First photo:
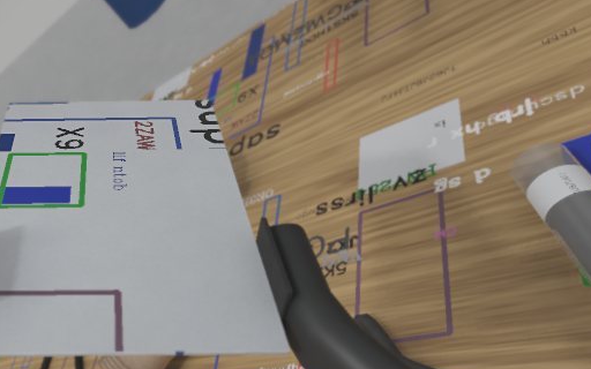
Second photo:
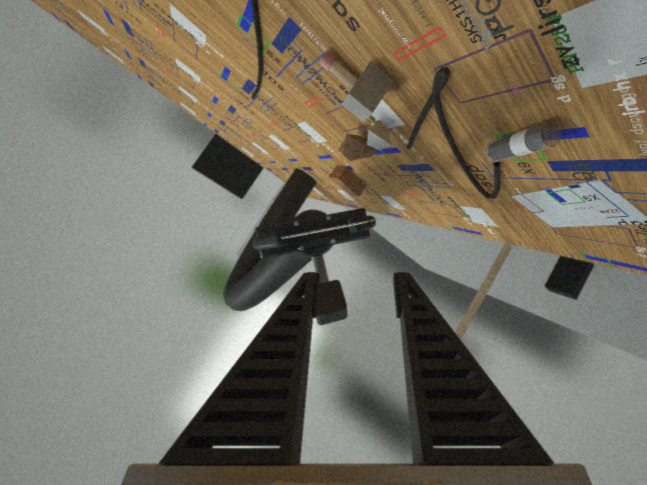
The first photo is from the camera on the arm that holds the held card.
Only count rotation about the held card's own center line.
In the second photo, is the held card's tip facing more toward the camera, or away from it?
Toward
